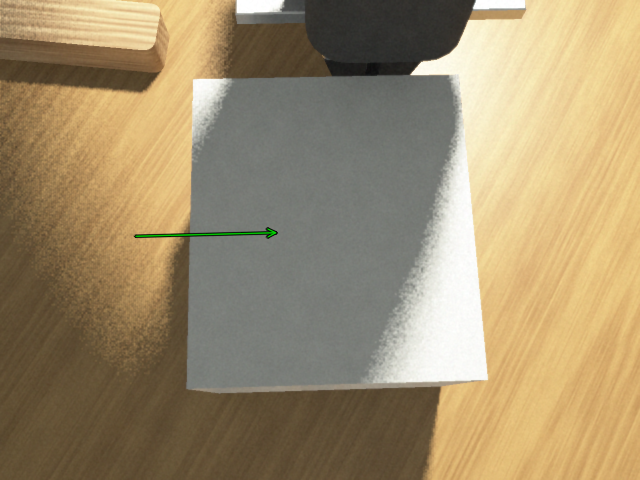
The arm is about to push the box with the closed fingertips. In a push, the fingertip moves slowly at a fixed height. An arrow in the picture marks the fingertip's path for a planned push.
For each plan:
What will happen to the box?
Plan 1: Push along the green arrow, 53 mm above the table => It slides along with almost no turn.
